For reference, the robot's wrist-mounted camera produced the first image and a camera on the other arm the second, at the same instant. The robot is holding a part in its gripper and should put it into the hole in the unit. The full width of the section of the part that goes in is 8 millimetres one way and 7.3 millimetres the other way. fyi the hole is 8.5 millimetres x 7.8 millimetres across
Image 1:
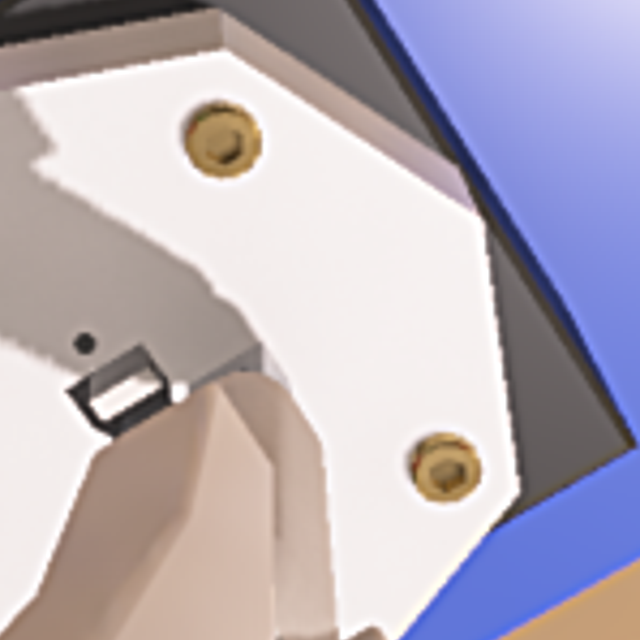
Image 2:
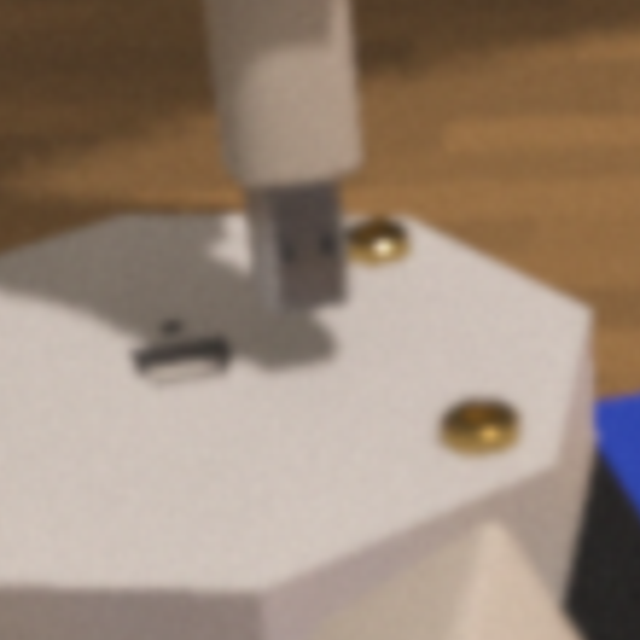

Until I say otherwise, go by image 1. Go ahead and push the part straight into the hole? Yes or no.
No. Tilt the part's rear end 4° right and 7° away from the camera, pivoting on its tip. Shift the part 11 mm left and 2 mm away from the camera. Then push it straight in.
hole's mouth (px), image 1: [125, 398]
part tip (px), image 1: [247, 395]
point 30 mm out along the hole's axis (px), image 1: [126, 581]
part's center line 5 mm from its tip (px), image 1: [246, 415]
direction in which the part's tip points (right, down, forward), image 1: [0.00, -0.22, 0.98]
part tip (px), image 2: [306, 300]
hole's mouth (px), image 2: [183, 361]
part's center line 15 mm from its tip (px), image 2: [289, 133]
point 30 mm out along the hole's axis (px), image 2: [149, 40]
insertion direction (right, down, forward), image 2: [0.04, 0.92, 0.39]
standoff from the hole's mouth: 6 mm
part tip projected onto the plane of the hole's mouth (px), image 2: [311, 357]
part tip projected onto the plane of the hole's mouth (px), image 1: [243, 366]
